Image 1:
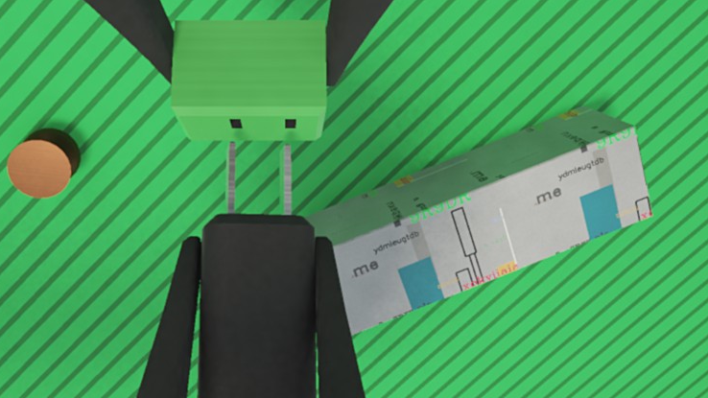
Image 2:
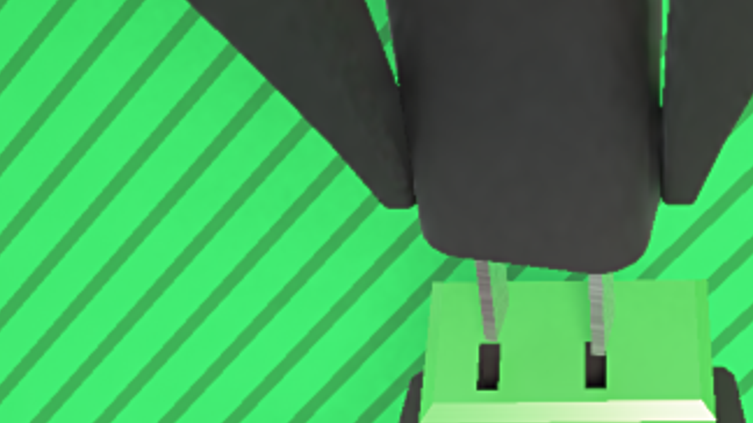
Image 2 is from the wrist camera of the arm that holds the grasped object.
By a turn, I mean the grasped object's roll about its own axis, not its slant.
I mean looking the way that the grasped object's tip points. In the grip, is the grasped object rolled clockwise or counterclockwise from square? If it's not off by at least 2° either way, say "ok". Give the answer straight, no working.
Clockwise
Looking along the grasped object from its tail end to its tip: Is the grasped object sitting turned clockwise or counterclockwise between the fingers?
Clockwise
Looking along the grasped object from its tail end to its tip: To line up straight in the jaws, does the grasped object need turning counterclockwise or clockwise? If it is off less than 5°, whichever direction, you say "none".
Counterclockwise
